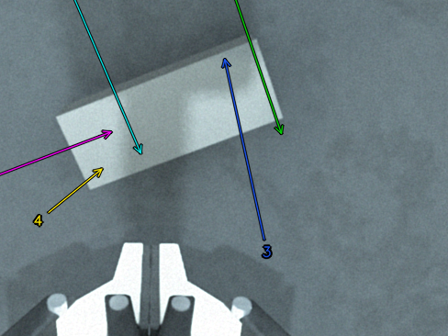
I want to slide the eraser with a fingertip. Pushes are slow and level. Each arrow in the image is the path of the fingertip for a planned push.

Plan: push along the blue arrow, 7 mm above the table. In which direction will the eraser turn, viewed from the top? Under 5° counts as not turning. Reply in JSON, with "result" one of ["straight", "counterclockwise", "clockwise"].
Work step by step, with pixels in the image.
The push goes from [264, 239] to [224, 59].
In the image, it goes mostly up.
The center of mass is at [169, 111].
The push's line passes right of the center of mass.
Pushing up, right of the center of mass, turns it counterclockwise.
Answer: {"result": "counterclockwise"}
